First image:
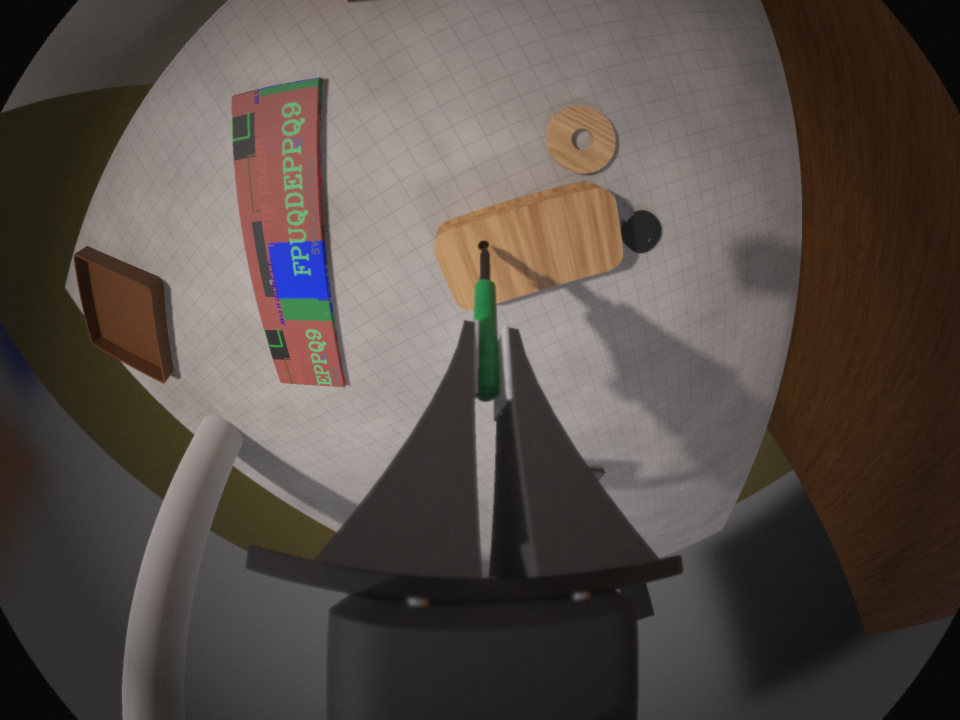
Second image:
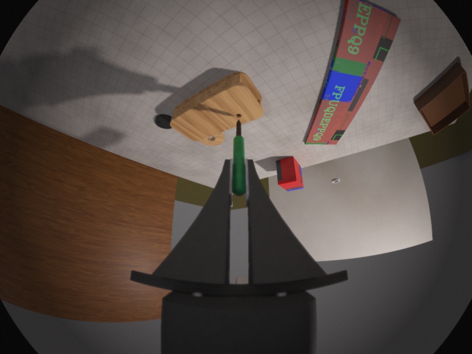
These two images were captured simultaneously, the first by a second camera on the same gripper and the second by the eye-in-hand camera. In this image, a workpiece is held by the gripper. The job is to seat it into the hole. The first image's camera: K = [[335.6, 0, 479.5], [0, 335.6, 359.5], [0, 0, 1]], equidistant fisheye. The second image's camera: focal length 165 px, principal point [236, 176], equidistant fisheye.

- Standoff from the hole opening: 4.0 mm
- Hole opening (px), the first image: [483, 245]
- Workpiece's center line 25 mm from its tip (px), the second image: [238, 136]
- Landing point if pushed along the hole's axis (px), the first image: [484, 243]
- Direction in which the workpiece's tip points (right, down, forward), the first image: [0.01, -0.80, 0.60]

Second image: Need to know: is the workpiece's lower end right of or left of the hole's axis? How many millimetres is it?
0.0 mm
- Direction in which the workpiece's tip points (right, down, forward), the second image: [0.01, -0.80, 0.60]
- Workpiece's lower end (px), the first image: [484, 246]
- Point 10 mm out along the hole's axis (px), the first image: [485, 252]
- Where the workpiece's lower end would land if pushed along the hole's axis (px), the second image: [238, 116]
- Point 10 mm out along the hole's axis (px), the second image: [238, 123]
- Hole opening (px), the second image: [238, 115]

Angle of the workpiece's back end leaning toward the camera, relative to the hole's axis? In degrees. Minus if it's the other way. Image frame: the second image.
15

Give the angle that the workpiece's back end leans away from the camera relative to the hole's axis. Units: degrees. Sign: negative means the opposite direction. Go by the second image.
-15
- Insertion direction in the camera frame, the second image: [0.01, -0.93, 0.36]
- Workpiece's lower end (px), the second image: [238, 119]
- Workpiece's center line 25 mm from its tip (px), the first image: [485, 280]
